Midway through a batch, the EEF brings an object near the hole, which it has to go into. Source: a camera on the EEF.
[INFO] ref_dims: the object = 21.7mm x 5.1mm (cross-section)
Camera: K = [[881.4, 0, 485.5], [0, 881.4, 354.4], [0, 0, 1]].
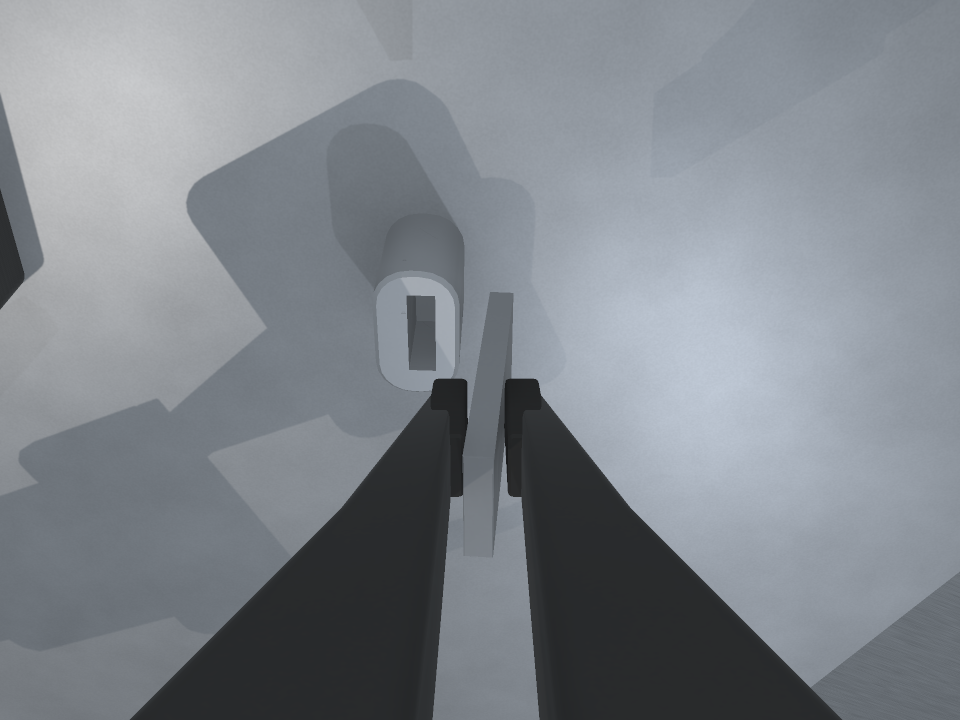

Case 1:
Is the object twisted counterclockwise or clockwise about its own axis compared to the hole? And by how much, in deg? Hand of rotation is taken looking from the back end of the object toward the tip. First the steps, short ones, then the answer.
Across its tip, its midline runs from (489, 334) to (512, 335)
Matched to the hole, that would run from (489, 334) to (512, 336)
So it's rolled about 1° counterclockwise
Final answer: Counterclockwise, 1°
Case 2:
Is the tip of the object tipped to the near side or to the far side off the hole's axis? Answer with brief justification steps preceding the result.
If it were straight, the object would be seen about 35° from end-on
It's seen about 30° from end-on
Its back end leans 35 - 30 = 5° to the near side, so its tip points to the far side
Final answer: Far side
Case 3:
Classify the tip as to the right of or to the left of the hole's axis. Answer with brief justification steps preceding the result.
Tip at (501, 335), hole at (421, 334)
Gap along the axis ≈ 27.1 mm
Pushed straight in, it lands at (501, 272)
Its miss has a component of 74.9 px right
Scale that way ≈ 3.93 px/mm
Offset = 74.9 / 3.93 = 19.1 mm
Final answer: Right
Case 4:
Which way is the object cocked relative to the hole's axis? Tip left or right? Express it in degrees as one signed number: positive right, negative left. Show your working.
Tip at (501, 335)
50 mm back along its center line: (482, 476)
If it were straight, that would be at (498, 498)
The difference has a component of 18.9 px left
At about 5.67 px/mm, that's 18.9 / 5.67 = 3.3 mm
Its back end leans asin(3.3 / 50) = 4° that way, so its tip points right
Final answer: +4
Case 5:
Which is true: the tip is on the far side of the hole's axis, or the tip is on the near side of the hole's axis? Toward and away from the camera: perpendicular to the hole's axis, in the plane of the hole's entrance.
Near side
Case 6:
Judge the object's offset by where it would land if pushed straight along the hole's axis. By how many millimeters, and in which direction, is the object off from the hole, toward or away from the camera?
20.9 mm toward the camera
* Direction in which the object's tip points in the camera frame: [0.08, -0.51, 0.85]
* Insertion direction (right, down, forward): [0.02, -0.60, 0.80]
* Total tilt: 7°
